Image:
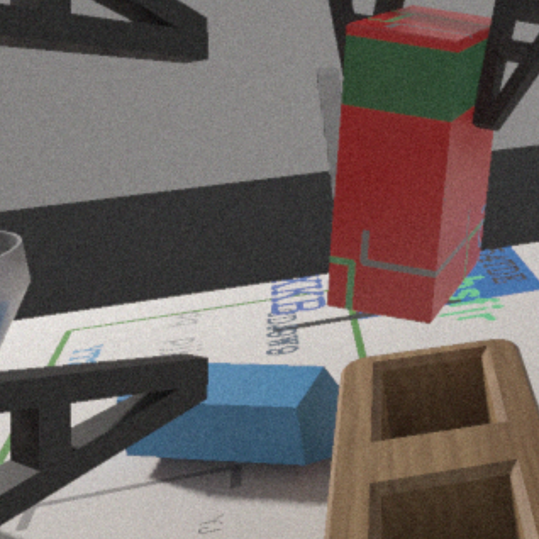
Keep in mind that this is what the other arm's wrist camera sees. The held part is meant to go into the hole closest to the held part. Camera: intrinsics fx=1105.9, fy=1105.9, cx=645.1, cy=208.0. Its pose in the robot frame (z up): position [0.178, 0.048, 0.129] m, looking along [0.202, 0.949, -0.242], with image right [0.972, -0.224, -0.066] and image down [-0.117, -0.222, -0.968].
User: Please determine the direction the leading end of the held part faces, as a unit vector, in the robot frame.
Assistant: [-0.20, 0.08, -0.98]
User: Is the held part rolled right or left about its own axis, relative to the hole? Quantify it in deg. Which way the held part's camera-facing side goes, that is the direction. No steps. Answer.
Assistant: left, 18 degrees
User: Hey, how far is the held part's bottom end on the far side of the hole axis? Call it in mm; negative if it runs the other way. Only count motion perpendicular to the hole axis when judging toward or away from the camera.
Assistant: -15
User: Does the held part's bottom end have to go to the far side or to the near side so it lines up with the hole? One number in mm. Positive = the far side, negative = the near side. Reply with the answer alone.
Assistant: 15
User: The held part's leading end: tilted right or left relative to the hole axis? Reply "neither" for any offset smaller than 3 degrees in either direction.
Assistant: left
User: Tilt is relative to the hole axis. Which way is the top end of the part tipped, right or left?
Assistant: It's tipped right.
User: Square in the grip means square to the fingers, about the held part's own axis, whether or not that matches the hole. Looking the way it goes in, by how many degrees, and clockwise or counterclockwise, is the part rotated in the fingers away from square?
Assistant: It's rotated 3° counterclockwise away from square.
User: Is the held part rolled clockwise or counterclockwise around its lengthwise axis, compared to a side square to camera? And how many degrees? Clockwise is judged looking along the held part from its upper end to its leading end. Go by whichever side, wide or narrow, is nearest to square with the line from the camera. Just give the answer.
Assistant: clockwise, 15 degrees
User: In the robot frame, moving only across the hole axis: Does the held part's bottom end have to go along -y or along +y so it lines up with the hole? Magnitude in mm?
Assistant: +y, 15 mm
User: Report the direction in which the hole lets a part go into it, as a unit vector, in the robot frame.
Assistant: [0.00, 0.00, -1.00]
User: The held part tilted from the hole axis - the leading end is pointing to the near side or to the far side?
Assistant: far side
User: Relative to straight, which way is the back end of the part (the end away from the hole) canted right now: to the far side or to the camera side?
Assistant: Camera side
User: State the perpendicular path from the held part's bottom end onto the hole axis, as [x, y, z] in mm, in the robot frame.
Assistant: [2.8, 14.6, 0.0]
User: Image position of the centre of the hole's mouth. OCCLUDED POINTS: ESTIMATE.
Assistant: x=435, y=389
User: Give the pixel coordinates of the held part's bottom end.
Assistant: x=408, y=282
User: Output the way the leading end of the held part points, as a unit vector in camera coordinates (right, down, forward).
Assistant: [-0.15, 0.95, 0.27]
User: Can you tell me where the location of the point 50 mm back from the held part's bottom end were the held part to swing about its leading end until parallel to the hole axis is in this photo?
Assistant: x=379, y=45
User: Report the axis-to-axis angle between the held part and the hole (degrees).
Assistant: 12 degrees
